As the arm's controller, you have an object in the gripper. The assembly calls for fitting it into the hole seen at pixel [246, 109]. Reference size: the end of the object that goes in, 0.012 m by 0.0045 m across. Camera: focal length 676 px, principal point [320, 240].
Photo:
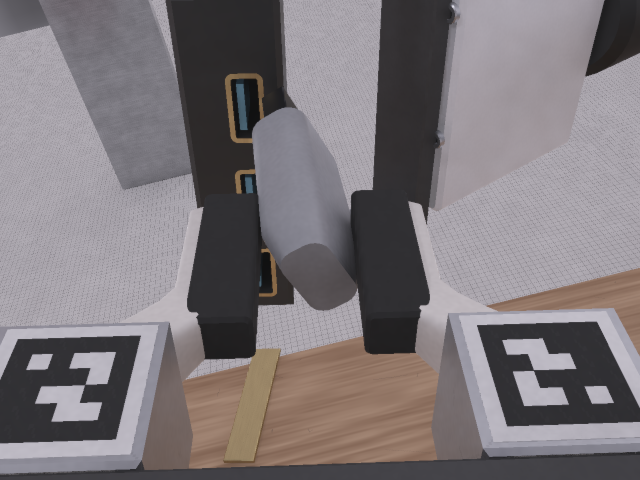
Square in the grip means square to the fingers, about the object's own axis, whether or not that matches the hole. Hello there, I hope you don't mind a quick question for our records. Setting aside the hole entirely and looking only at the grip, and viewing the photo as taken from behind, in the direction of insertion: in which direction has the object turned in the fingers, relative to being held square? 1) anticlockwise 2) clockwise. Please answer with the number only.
1
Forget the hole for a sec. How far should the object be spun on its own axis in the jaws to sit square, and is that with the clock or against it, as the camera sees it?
29 degrees with the clock
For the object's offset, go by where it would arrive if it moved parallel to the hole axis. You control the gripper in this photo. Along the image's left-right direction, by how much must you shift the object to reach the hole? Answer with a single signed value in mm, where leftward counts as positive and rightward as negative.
+7.9 mm
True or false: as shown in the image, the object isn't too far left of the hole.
True
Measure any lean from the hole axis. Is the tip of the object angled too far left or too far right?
Too far left
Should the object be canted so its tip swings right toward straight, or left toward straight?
Right
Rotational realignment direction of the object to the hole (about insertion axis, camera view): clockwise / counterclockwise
clockwise
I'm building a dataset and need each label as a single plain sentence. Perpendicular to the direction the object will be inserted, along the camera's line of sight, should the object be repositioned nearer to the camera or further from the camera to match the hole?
It should be repositioned further from the camera.
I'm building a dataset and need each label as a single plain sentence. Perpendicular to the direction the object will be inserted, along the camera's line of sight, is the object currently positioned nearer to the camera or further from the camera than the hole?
It is positioned nearer to the camera.
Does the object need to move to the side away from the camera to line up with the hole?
Yes
